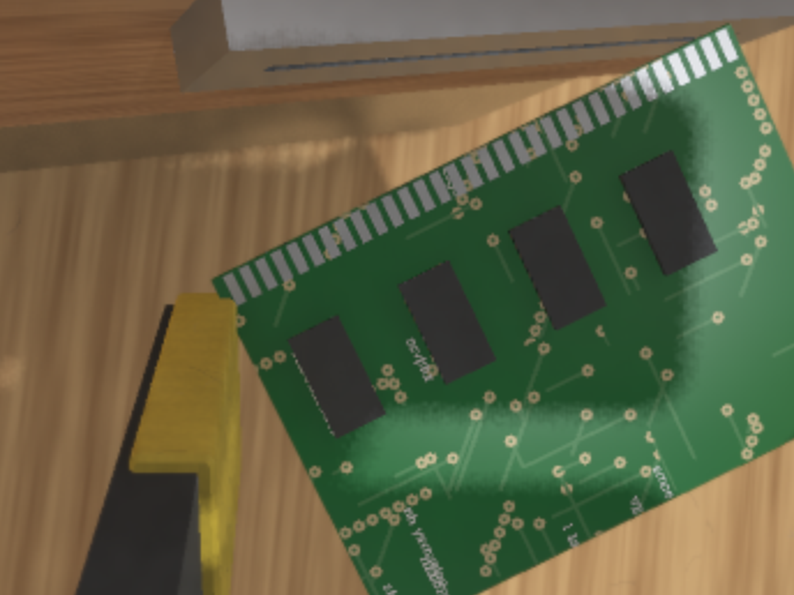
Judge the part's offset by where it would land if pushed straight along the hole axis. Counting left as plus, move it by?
-8.3 mm
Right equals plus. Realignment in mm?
8.3 mm
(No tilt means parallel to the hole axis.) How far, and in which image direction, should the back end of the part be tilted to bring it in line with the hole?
15° to the left
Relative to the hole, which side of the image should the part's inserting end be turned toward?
Right
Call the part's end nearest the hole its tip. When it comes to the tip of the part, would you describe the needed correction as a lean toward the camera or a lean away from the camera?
Away
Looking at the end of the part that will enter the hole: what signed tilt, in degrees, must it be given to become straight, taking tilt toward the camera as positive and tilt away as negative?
-8°
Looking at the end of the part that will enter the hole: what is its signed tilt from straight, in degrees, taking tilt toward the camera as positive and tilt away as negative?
8°
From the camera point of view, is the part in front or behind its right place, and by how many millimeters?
In front, 4.1 mm
